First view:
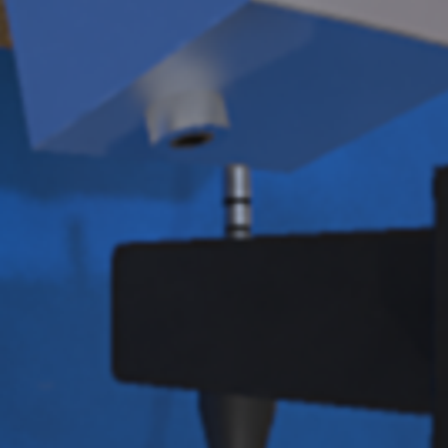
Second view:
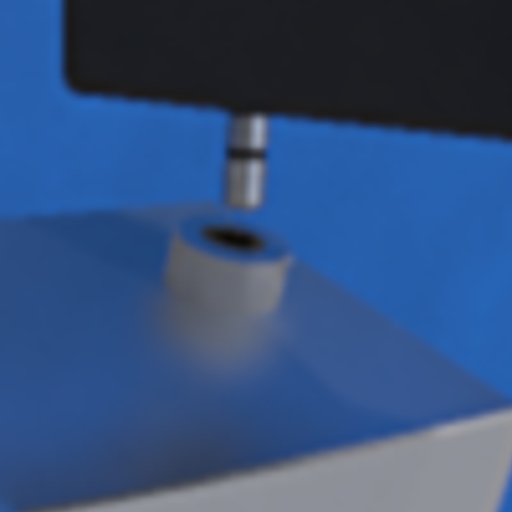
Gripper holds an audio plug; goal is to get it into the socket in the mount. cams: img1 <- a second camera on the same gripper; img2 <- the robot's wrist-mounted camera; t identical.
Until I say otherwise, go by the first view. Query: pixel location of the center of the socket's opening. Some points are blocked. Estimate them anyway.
[191, 140]
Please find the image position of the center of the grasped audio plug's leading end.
[236, 165]
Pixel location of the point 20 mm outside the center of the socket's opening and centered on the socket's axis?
[222, 290]
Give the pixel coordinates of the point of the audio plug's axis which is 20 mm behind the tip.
[238, 324]
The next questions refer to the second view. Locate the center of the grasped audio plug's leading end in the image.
[241, 208]
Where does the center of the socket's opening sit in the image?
[233, 238]
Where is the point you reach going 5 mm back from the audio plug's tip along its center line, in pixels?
[246, 148]
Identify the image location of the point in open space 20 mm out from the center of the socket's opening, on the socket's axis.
[282, 17]
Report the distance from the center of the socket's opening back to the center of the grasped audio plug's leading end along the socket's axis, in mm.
4.6
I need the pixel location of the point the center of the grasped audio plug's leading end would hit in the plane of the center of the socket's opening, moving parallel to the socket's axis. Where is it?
[229, 259]
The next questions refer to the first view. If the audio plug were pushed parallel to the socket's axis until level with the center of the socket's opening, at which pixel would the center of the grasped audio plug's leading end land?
[228, 131]
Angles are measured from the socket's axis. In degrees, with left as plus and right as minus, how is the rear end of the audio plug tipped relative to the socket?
+11°
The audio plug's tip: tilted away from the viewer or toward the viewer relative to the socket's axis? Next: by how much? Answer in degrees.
9 degrees toward
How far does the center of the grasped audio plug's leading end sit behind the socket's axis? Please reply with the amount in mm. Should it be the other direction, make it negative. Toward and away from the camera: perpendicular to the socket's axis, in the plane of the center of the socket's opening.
-0.2
